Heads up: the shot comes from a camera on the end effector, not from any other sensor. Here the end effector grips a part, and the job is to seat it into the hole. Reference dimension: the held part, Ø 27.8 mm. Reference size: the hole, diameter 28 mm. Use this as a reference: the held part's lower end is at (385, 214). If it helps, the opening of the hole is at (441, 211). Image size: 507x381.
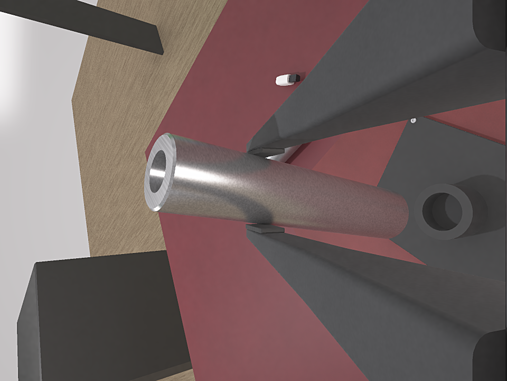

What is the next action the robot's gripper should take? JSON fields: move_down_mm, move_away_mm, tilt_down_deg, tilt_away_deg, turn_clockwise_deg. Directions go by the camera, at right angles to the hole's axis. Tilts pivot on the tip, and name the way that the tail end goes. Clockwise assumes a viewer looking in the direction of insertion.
{"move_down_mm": 0.0, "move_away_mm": 6.3, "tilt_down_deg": 8, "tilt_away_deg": -2, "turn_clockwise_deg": 0}
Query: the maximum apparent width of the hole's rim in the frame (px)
40
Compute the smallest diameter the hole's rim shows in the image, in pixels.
38
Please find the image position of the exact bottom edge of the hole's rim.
(443, 230)
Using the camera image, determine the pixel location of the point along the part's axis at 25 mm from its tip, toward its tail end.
(357, 208)
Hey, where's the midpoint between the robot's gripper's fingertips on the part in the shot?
(255, 190)
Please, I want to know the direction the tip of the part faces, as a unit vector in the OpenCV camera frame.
[0.81, 0.15, 0.57]
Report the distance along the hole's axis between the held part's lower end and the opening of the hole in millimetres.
84.1 mm
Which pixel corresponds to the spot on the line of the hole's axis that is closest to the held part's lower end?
(375, 214)
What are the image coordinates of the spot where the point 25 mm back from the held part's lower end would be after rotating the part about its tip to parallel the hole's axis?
(359, 215)
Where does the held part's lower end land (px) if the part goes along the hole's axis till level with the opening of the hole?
(450, 211)
